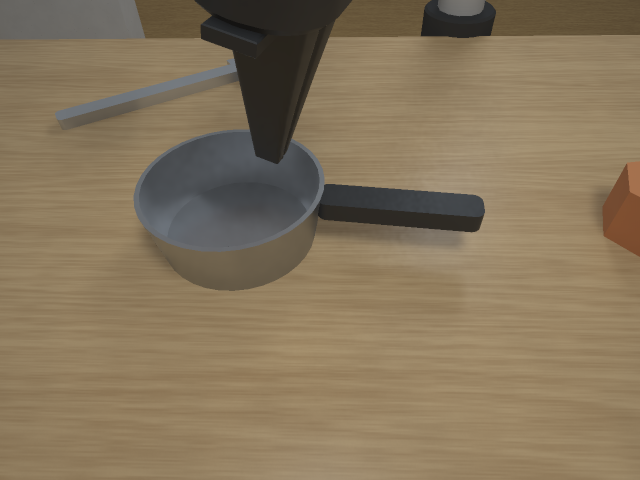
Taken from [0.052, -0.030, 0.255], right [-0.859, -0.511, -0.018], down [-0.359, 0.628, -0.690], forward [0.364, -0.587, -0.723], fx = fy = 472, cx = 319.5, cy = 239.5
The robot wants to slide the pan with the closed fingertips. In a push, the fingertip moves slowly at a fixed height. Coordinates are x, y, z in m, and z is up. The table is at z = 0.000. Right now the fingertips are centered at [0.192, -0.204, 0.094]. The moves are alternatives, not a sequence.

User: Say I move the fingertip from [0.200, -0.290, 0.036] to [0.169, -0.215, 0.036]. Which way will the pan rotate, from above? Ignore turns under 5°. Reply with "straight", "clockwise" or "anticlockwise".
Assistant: clockwise

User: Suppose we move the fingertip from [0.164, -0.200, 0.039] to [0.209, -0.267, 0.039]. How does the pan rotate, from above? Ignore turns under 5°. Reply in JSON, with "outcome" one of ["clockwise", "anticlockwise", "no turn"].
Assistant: {"outcome": "anticlockwise"}

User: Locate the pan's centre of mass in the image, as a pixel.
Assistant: [247, 215]

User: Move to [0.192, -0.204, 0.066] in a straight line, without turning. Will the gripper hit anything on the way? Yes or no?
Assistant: No

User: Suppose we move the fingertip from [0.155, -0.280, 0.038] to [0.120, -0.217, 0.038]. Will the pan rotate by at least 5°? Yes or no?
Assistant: Yes

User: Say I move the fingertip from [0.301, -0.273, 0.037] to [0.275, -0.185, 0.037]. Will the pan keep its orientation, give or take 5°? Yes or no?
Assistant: No
